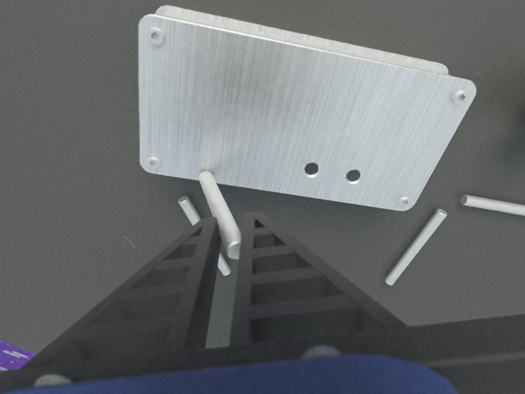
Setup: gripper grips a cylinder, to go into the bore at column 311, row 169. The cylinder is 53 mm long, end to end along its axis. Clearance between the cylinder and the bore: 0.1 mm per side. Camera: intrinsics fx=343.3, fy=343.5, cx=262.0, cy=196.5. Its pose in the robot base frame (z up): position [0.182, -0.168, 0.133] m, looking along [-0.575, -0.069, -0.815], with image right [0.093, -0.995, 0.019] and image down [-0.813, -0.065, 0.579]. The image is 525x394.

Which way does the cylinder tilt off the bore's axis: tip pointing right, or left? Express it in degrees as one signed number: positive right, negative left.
-16
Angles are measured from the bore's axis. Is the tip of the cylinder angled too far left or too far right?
Too far left
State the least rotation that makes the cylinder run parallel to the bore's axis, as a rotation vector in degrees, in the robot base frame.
[-15, -13, 0]
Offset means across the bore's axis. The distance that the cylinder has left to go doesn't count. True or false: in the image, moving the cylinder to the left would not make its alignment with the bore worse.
False
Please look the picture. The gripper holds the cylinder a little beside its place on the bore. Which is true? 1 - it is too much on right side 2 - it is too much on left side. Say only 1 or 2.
2
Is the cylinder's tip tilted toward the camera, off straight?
No.
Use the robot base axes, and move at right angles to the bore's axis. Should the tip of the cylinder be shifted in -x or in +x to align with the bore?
+x
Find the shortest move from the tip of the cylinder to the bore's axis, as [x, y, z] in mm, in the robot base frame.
[6.1, -39.7, 0.0]
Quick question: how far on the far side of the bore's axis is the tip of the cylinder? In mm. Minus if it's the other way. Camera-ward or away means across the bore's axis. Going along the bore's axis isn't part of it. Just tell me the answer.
2
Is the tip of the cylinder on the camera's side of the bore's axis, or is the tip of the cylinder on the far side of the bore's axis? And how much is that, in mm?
Far side, 2 mm
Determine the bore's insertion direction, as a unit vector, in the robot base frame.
[0.00, 0.00, -1.00]
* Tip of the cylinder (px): (205, 177)
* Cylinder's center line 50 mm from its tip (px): (234, 244)
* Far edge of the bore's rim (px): (311, 176)
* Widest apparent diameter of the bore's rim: 15 px
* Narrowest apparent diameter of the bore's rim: 12 px
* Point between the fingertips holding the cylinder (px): (232, 225)
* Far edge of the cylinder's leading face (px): (206, 183)
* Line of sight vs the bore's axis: 32 degrees
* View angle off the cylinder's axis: 21 degrees
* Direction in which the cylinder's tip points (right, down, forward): [-0.29, -0.38, 0.88]
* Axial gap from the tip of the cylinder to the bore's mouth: 1 mm
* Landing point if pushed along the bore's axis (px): (205, 176)
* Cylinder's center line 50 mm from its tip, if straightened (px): (183, 280)
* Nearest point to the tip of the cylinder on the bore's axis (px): (312, 171)
